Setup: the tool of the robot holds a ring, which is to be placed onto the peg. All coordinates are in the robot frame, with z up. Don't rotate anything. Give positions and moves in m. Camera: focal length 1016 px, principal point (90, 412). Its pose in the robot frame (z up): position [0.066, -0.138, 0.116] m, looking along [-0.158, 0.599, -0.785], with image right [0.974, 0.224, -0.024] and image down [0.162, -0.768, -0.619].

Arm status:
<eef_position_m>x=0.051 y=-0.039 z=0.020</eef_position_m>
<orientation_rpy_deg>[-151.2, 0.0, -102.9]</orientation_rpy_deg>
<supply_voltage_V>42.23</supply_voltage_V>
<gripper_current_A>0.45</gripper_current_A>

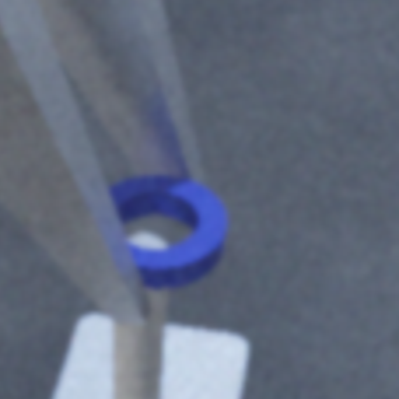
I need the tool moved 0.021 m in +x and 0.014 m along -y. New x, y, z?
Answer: x=0.072 y=-0.053 z=0.020
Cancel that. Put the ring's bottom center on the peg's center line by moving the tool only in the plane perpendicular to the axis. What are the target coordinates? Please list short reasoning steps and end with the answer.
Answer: Now at x=0.051 y=-0.039 z=0.020
Move by x=-0.002 y=0.000 z=0.000
x: 0.051 - 0.002 = 0.049
y: -0.039 + 0.000 = -0.039
z: 0.020 + 0.000 = 0.020
Final answer: x=0.049 y=-0.039 z=0.020
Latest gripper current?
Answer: 0.45 A
